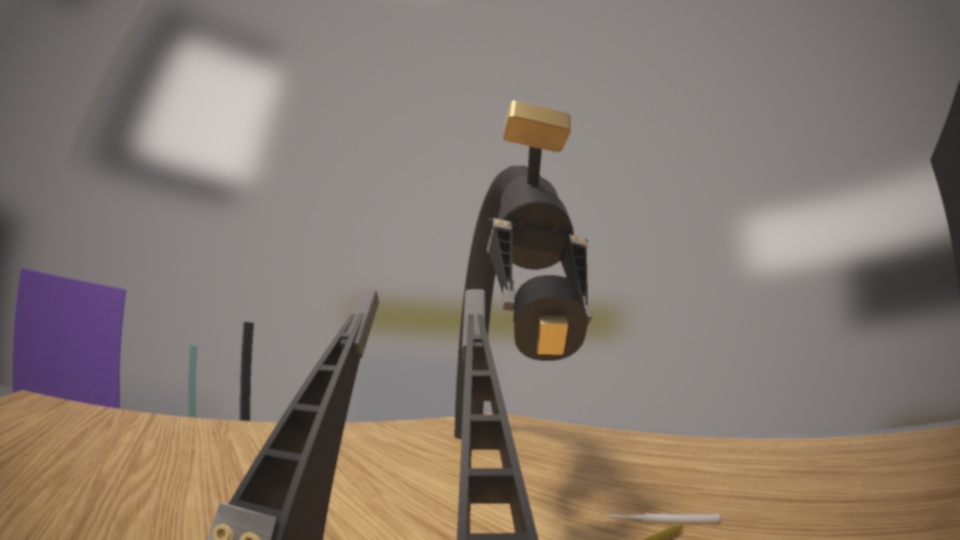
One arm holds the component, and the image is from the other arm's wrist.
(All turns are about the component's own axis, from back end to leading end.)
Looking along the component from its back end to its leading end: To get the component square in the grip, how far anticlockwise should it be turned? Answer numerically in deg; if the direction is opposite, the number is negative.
12
